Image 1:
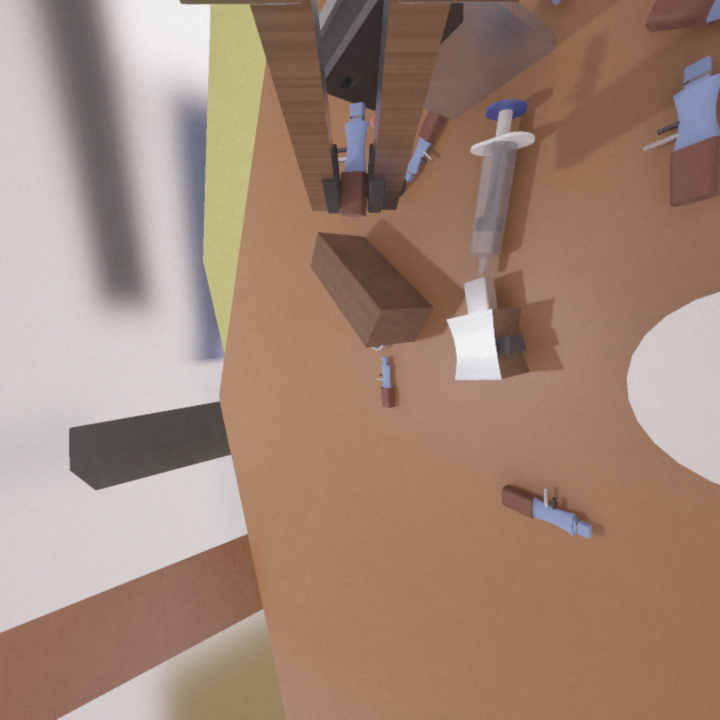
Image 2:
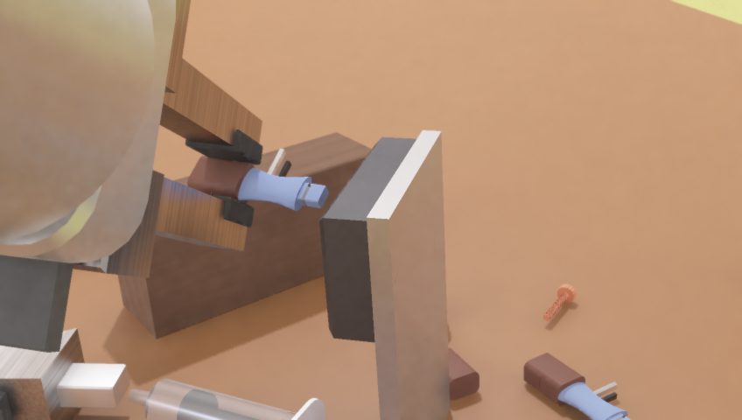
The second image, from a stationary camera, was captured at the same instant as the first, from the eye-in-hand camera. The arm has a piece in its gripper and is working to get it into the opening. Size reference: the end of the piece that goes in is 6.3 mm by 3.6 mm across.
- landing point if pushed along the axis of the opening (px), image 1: (356, 74)
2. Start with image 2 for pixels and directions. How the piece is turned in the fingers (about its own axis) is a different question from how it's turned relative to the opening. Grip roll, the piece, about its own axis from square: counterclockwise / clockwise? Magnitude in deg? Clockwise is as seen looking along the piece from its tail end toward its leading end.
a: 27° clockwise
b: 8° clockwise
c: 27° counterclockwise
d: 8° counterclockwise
c
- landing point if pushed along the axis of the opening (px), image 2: (362, 199)
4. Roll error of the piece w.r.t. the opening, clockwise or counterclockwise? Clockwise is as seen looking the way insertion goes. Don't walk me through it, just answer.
clockwise
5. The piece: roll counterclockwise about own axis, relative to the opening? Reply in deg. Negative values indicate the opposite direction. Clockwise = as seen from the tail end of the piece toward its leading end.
-31
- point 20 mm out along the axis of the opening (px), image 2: (304, 185)
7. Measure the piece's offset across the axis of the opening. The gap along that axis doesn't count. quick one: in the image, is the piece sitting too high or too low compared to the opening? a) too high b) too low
b
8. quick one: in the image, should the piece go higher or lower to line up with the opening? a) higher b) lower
a
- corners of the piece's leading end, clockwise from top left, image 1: (349, 104), (362, 101), (366, 105), (353, 107)
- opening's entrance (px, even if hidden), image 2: (368, 189)
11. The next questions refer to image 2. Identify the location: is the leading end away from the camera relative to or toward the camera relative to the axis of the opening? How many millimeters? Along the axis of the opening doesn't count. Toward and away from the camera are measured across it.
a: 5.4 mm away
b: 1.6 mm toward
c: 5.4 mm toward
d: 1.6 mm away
c
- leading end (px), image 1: (357, 104)
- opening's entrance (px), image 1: (348, 83)
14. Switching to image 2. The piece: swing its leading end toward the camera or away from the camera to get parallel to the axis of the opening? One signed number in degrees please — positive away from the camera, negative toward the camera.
10
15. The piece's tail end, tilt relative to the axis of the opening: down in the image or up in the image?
up
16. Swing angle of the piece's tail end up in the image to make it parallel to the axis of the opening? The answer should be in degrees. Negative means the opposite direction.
-5
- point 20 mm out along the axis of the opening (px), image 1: (350, 132)
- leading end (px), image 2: (323, 197)
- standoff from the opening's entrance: 11.9 mm
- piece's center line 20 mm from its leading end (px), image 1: (355, 157)
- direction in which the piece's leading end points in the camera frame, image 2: [0.89, 0.15, -0.44]
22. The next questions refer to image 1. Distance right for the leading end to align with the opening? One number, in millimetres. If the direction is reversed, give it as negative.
-3.9
